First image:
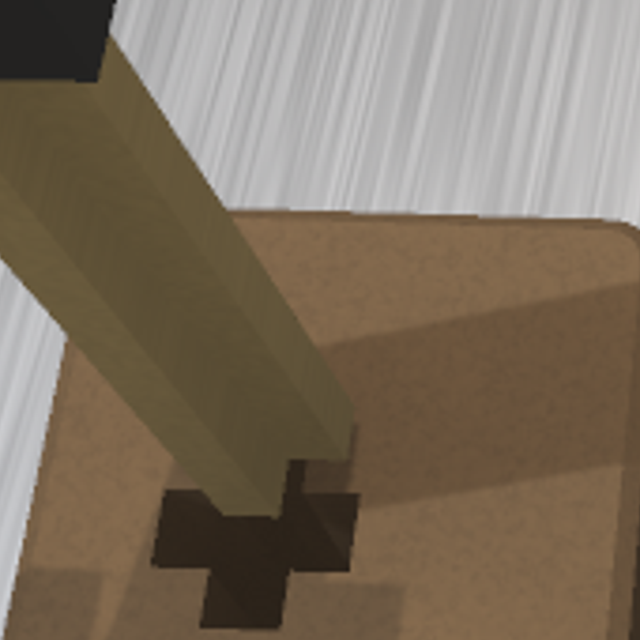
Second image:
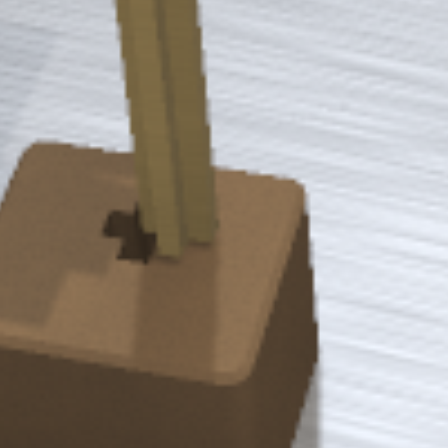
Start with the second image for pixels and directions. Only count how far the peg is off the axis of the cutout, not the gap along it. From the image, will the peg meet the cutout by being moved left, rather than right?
Yes
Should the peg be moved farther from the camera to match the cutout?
Yes
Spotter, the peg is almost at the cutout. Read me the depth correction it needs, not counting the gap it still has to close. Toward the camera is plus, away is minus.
-3 mm
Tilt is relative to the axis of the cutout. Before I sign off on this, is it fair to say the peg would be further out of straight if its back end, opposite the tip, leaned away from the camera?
Yes
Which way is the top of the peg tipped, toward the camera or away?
away
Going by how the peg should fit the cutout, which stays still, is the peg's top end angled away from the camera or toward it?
The top end is angled 2 degrees away from the camera.
